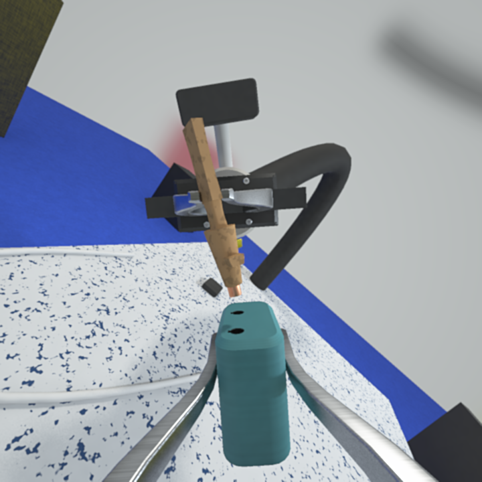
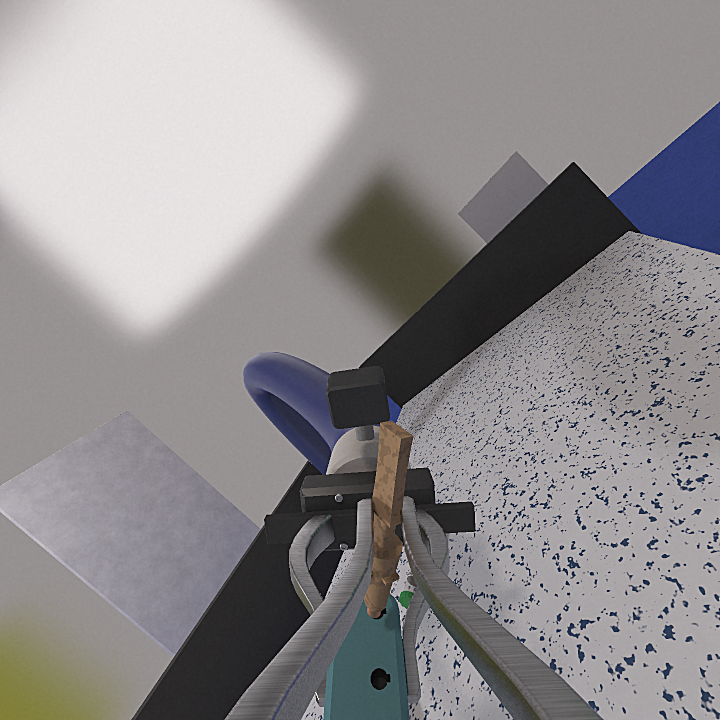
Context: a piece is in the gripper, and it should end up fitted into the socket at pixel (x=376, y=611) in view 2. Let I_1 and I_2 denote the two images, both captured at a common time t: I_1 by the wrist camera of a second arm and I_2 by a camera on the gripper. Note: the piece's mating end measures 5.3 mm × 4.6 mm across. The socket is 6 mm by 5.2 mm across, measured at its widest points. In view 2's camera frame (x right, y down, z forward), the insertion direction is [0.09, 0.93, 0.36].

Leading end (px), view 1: (236, 294)
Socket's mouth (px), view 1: (237, 331)
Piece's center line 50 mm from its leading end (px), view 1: (204, 172)
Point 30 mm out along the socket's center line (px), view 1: (231, 252)
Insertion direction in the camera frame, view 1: [0.07, 1.00, 0.03]
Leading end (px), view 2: (373, 611)
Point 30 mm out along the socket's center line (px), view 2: (370, 553)
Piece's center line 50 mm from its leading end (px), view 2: (389, 483)
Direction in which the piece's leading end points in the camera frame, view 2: [-0.08, 0.96, 0.26]
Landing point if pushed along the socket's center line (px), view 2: (376, 634)
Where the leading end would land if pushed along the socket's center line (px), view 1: (238, 323)

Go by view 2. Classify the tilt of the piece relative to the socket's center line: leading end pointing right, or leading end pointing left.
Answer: Left

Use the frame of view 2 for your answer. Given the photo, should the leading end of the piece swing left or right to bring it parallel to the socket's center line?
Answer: Right

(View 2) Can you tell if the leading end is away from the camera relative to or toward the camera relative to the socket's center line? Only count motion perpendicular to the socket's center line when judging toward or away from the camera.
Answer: Toward

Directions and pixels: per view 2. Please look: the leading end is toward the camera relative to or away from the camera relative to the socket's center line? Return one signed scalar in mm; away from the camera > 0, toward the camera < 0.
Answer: -7.4

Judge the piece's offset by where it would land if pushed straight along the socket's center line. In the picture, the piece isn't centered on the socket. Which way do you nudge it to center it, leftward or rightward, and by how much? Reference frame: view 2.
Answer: Rightward, 1.0 mm

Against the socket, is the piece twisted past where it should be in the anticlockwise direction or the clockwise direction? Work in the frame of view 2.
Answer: anticlockwise

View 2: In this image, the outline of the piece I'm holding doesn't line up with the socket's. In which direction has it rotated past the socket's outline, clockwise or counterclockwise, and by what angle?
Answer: Counterclockwise, 31°.

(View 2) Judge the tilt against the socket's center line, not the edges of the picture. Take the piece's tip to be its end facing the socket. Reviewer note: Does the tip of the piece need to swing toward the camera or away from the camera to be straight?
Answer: The tip needs to swing 6° away from the camera.

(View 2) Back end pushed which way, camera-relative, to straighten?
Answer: Toward the camera.
